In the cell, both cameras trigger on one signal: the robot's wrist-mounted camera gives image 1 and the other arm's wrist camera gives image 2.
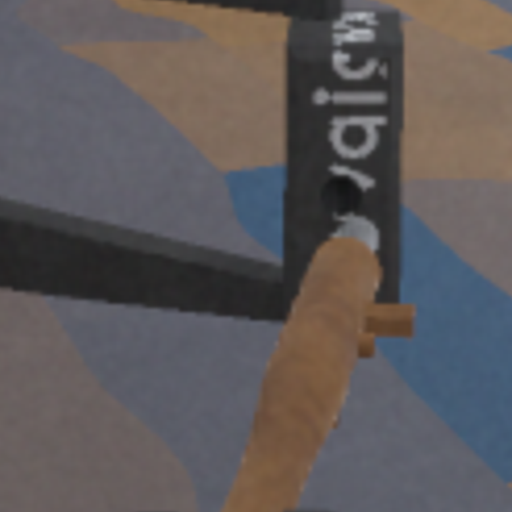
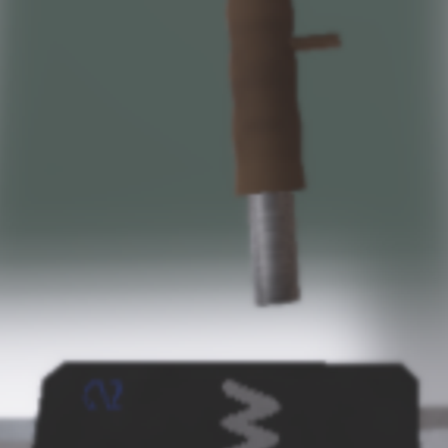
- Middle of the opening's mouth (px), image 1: (341,195)
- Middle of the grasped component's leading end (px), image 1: (357,237)
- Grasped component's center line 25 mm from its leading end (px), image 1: (327,320)
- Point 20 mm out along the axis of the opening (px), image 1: (340,269)
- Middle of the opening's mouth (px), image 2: (246,361)
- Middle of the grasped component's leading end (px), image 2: (277,303)
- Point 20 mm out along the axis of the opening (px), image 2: (255,164)
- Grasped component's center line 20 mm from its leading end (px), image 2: (266,115)
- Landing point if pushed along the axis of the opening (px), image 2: (275,361)
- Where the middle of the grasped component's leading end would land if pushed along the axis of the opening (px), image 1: (357,217)
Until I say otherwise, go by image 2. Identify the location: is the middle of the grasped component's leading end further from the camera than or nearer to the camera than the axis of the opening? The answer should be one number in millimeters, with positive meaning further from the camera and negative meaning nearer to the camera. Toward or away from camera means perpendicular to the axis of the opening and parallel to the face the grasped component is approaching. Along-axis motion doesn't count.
1.8
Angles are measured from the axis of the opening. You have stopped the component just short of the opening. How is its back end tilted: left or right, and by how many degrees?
Left, 6.2°
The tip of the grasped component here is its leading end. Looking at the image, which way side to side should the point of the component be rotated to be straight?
Left
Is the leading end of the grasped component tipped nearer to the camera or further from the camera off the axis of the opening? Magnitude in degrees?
Further, 7.1°
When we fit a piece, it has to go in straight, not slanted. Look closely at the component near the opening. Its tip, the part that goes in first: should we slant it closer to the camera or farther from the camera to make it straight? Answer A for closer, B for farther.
A
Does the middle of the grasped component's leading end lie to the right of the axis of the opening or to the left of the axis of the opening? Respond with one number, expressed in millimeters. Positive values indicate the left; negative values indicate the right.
-3.1
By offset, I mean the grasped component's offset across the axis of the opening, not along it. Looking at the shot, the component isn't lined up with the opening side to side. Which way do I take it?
Left
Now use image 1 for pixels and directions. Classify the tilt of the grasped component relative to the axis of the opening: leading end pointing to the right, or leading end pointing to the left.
Right
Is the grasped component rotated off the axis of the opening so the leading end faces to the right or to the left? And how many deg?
Right, 7.5°
